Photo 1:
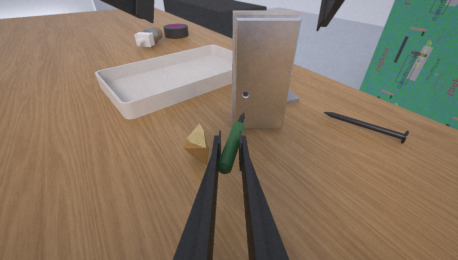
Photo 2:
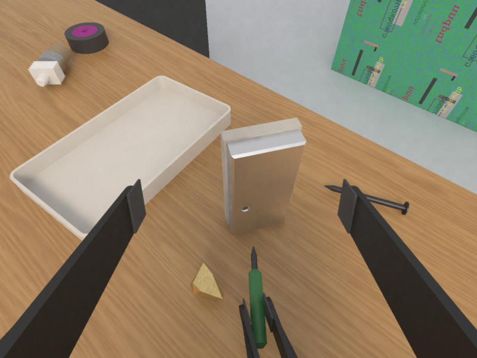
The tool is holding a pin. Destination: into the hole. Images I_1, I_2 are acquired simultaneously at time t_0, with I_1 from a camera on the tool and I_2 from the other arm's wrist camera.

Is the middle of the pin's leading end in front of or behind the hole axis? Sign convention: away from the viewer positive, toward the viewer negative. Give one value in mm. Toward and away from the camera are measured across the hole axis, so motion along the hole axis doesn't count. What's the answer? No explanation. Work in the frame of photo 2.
-1.4

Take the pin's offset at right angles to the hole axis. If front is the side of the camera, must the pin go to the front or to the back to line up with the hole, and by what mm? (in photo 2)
To the back, 1.4 mm.

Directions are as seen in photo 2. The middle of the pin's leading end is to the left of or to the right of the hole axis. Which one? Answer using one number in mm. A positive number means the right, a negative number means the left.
-2.9

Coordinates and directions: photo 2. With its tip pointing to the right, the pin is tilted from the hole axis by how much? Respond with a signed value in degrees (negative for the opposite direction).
14

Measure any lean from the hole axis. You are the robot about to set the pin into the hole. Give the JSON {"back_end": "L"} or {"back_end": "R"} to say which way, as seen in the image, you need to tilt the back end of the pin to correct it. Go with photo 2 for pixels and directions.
{"back_end": "R"}
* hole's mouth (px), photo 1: (245, 94)
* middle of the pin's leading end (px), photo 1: (243, 112)
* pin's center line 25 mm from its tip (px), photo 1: (235, 134)
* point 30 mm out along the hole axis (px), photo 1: (248, 115)
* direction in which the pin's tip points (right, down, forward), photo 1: [0.24, -0.59, 0.77]
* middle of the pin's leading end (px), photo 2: (253, 246)
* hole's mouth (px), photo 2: (245, 209)
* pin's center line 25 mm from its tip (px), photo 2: (255, 288)
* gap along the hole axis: 27.5 mm
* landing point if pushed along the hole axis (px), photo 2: (241, 209)
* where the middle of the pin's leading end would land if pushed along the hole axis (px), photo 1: (241, 93)

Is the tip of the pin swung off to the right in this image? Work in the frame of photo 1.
Yes.

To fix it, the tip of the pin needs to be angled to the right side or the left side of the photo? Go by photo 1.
It needs to be angled to the left side.
